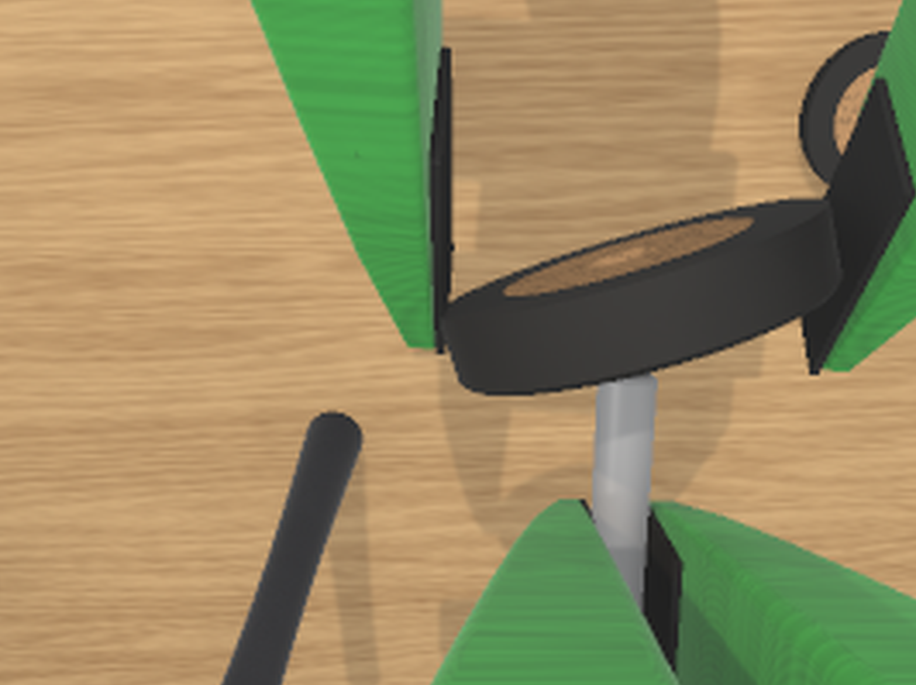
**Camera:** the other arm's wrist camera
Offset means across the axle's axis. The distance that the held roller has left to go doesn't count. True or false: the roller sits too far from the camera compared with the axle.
False
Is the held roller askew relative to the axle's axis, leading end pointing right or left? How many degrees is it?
17° right
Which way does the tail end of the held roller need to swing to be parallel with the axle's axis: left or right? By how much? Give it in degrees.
17° right
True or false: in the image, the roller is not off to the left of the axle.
True
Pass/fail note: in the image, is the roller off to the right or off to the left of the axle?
Off to the right
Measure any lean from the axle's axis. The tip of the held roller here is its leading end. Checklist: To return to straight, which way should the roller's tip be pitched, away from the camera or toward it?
The tip should be pitched 3° toward the camera.
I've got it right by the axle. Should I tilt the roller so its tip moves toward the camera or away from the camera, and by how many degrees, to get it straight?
Tip toward the camera, 3°
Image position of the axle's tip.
(627, 374)
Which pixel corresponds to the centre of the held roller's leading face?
(643, 329)
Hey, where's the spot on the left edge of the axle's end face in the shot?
(601, 372)
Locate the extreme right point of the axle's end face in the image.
(653, 375)
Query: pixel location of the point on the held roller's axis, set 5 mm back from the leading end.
(633, 289)
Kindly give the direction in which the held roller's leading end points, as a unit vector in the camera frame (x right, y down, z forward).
[0.28, 0.90, 0.33]
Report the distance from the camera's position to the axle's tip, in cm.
12.8 cm
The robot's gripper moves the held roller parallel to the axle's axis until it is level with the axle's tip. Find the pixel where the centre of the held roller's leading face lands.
(639, 392)
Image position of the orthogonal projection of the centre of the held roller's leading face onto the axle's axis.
(630, 316)
